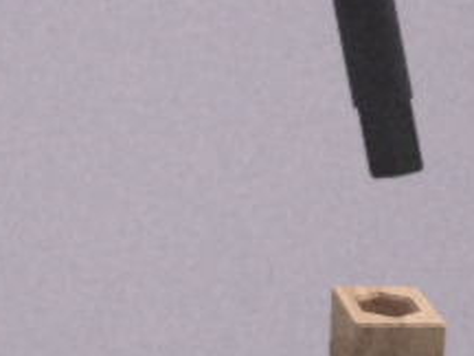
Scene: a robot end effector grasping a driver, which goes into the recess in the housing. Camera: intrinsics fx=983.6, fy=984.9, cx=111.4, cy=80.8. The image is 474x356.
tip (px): [396, 173]
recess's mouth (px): [386, 304]
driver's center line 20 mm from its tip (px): [369, 31]
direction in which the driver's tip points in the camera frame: [0.19, 0.98, 0.02]
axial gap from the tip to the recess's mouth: 19.9 mm
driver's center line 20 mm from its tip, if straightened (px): [403, 29]
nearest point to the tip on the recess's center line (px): [392, 169]
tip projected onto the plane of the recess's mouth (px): [390, 309]

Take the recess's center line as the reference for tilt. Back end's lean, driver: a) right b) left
b

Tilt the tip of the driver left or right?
Left

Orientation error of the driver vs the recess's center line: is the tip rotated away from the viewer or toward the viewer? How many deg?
toward, 5°

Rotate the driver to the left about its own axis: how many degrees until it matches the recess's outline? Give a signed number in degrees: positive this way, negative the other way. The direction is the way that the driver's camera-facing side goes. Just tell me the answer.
-11

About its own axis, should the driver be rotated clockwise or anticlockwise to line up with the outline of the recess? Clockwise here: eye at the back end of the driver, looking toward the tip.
anticlockwise
